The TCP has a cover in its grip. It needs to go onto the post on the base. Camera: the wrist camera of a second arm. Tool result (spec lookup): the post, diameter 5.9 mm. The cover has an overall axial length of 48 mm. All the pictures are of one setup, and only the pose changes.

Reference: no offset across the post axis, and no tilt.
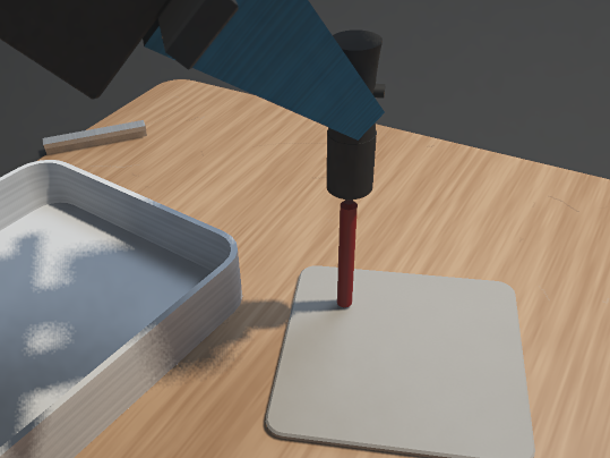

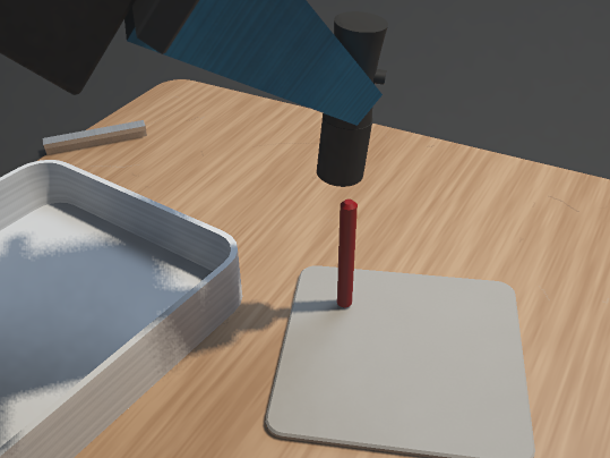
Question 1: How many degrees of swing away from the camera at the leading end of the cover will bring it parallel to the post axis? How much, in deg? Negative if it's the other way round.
0

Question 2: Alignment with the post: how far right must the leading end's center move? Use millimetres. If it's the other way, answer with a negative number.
3

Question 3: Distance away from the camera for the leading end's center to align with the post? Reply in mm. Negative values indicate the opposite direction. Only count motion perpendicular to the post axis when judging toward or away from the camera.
1

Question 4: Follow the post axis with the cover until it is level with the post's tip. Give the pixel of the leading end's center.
(338, 203)

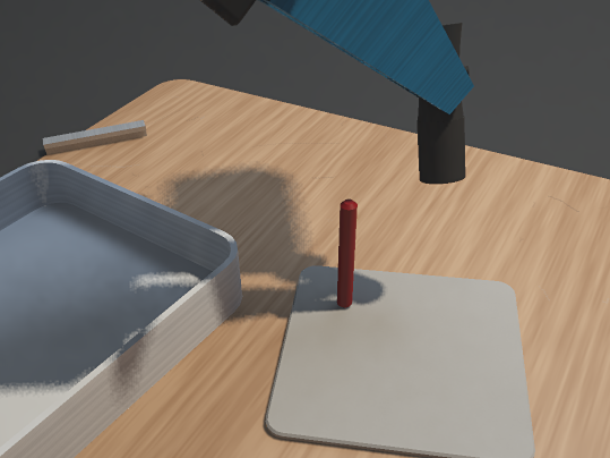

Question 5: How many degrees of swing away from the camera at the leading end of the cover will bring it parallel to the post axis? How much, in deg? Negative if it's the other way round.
20

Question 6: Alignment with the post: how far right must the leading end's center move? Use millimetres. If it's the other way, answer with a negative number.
-30

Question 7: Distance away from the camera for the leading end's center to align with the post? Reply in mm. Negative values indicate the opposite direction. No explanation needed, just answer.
-14

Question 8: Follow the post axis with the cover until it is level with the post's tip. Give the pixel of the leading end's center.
(441, 186)

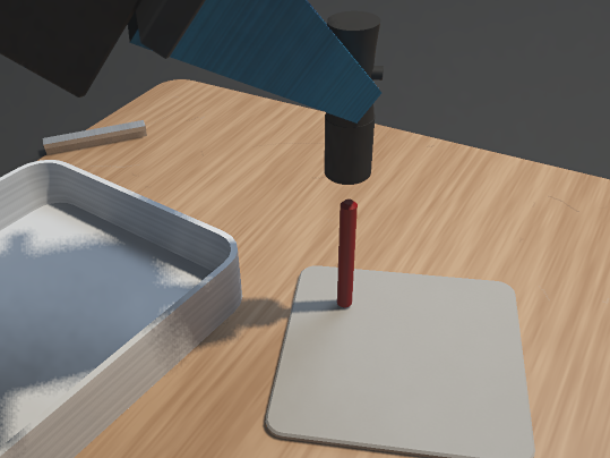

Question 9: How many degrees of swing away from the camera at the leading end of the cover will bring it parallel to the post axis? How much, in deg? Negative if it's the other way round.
0

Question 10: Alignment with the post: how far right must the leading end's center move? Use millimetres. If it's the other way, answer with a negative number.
1

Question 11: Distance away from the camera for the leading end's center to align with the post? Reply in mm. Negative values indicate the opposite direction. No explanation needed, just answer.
-1

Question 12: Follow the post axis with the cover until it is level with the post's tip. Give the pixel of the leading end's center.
(346, 199)
